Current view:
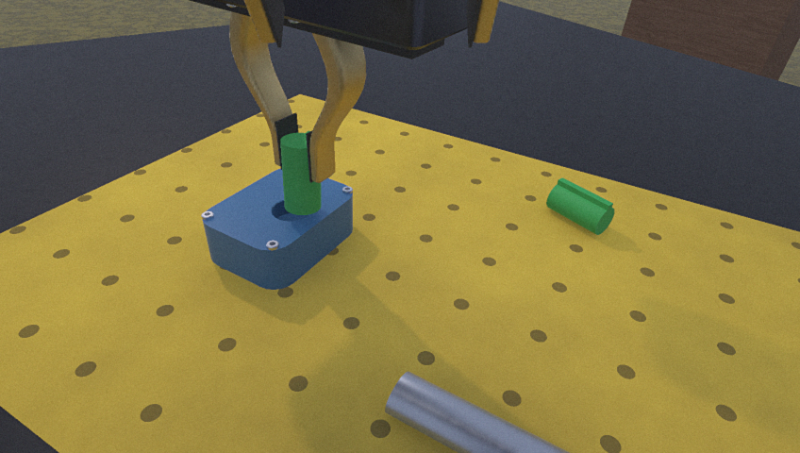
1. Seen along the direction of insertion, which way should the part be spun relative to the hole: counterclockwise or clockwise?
It should be spun clockwise.

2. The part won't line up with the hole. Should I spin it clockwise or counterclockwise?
Spin it 11° clockwise.

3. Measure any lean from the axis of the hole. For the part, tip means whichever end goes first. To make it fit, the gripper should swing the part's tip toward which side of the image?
Right

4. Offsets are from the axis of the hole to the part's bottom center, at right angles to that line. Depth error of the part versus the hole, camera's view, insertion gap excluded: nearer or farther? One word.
nearer

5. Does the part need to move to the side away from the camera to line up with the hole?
Yes

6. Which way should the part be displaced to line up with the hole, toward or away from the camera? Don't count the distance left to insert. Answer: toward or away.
away

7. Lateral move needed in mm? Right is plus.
-6 mm
